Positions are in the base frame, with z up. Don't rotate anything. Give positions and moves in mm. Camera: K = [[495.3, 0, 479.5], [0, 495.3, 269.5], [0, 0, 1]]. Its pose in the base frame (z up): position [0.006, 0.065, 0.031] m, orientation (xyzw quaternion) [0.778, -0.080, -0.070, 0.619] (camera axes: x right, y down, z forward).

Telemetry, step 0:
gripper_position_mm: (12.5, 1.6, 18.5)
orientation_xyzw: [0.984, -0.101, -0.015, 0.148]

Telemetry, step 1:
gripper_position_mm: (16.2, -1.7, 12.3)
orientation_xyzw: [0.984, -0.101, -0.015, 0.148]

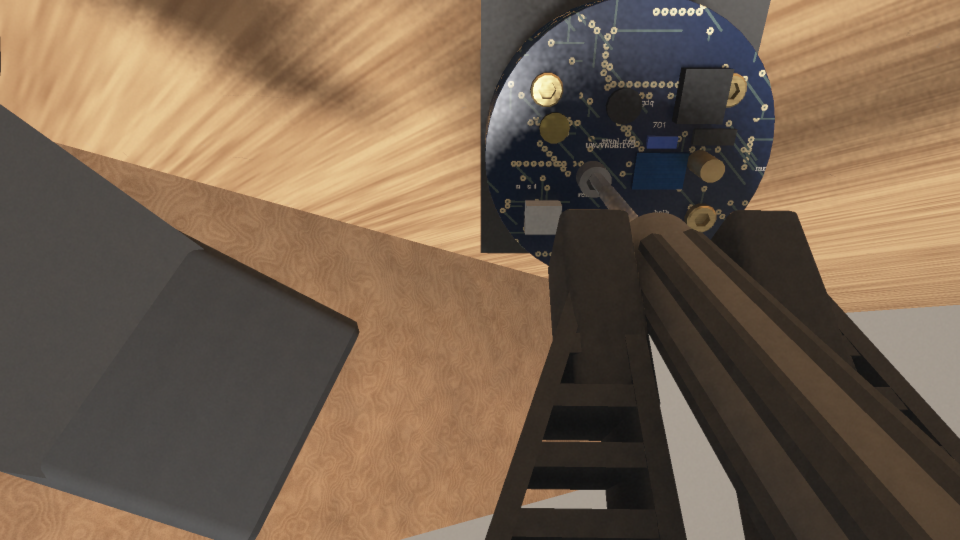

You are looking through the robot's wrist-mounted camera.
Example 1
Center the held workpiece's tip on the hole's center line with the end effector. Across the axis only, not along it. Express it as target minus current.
(-0.1, -0.5, 0.6)
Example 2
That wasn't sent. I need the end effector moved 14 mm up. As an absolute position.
(16.2, -1.7, 26.3)
